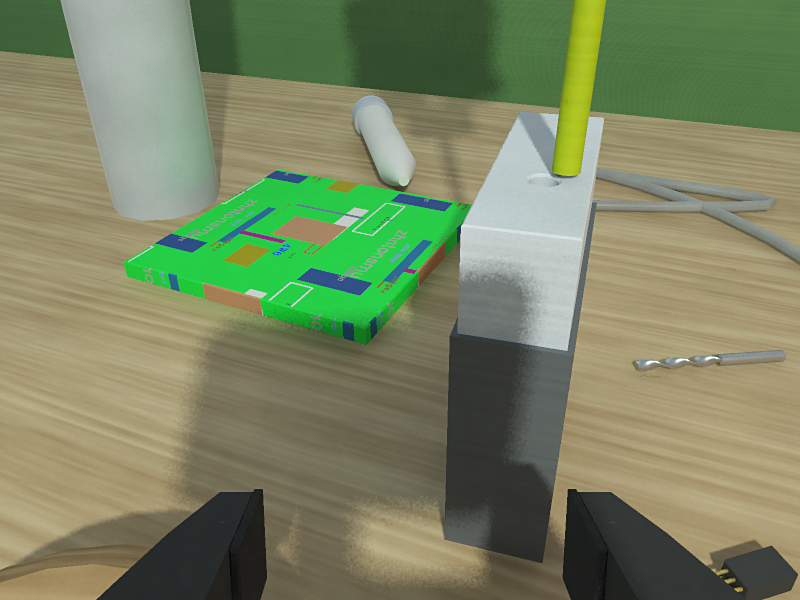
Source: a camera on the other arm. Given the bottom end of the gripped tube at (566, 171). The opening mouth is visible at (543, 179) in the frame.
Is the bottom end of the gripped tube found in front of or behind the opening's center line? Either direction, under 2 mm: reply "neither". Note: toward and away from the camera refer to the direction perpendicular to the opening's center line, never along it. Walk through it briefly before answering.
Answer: Bottom at (566, 171), opening at (543, 179)
Gap along the axis ≈ 1.2 mm
Pushed straight in, it lands at (565, 176)
Its miss has a component of 5.1 px away from the viewer
Scale that way ≈ 1.76 px/mm
Offset = 5.1 / 1.76 = 2.9 mm
=> Behind
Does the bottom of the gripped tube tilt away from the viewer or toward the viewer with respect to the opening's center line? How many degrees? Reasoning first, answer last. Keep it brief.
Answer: Bottom at (566, 171)
30 mm back along its center line: (586, 24)
If it were straight, that would be at (583, 25)
The difference has a component of 1.6 px away from the viewer
At about 1.01 px/mm, that's 1.6 / 1.01 = 1.6 mm
Its upper end leans asin(1.6 / 30) = 3° that way, so its bottom points toward the viewer
=> Toward, 3°
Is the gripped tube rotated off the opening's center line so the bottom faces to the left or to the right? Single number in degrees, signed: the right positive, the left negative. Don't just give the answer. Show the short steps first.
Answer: Bottom at (566, 171)
30 mm back along its center line: (586, 24)
If it were straight, that would be at (583, 25)
The difference has a component of 2.8 px to the right
At about 5.26 px/mm, that's 2.8 / 5.26 = 0.5 mm
Its upper end leans asin(0.5 / 30) = 1° that way, so its bottom points to the left
=> -1
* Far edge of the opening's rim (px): (544, 174)
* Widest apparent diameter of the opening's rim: 31 px
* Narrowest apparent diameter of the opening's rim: 12 px
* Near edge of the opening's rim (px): (543, 185)
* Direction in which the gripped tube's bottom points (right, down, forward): [-0.01, 0.87, 0.49]
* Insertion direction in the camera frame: [0.02, 0.84, 0.54]
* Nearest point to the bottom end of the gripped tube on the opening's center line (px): (544, 174)
